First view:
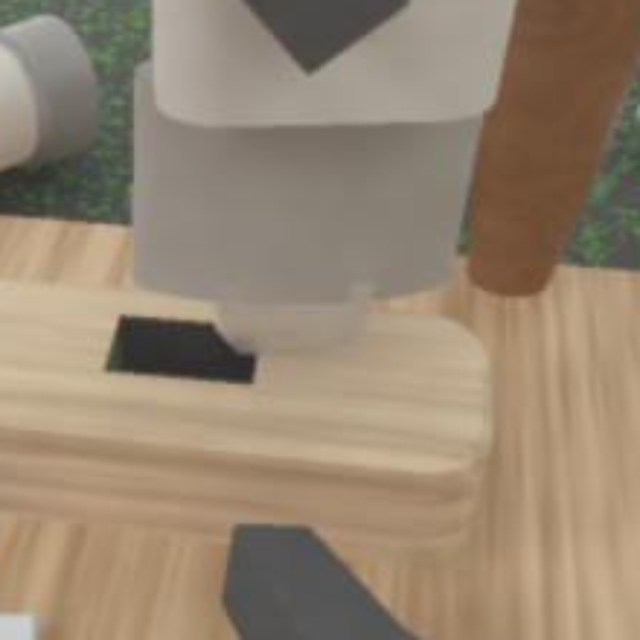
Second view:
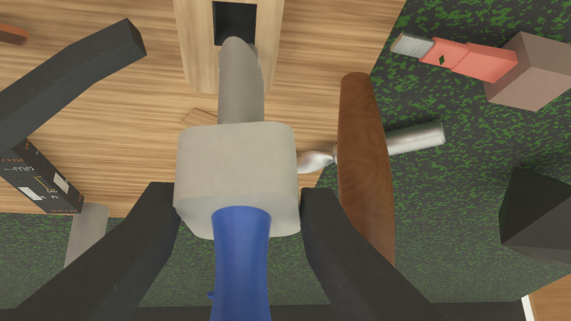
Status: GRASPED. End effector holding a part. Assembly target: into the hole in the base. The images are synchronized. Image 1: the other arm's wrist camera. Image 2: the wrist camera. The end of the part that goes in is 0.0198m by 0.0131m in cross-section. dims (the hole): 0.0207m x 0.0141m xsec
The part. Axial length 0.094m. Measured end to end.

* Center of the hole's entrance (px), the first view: x=183, y=348
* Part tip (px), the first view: x=282, y=336
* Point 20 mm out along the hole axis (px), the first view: x=188, y=226
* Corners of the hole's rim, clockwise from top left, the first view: x=119, y=314, x=262, y=326, x=253, y=386, x=102, y=371
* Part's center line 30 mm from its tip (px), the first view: x=303, y=138
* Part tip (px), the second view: x=242, y=55
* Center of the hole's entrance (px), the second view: x=234, y=25
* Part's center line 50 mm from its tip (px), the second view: x=241, y=183
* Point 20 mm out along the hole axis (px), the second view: x=231, y=74
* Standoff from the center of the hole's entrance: 1 mm
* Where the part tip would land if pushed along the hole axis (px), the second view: x=243, y=53
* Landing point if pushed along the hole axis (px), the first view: x=281, y=344
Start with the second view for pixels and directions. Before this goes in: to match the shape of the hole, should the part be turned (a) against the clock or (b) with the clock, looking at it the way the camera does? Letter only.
b
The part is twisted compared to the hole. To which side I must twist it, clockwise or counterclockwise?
Clockwise
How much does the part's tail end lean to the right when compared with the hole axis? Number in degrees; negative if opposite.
+2
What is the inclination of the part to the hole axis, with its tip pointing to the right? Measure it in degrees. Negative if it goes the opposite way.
-2
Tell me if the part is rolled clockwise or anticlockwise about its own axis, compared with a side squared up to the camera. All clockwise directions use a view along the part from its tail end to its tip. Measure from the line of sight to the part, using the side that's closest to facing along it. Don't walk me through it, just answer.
Anticlockwise
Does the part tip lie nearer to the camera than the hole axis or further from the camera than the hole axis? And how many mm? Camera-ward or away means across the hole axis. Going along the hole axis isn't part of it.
Further, 13 mm
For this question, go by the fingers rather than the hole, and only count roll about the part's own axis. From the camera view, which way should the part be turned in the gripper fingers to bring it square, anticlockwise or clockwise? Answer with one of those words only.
clockwise
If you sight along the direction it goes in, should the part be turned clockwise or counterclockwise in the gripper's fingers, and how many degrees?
Clockwise, 10 degrees
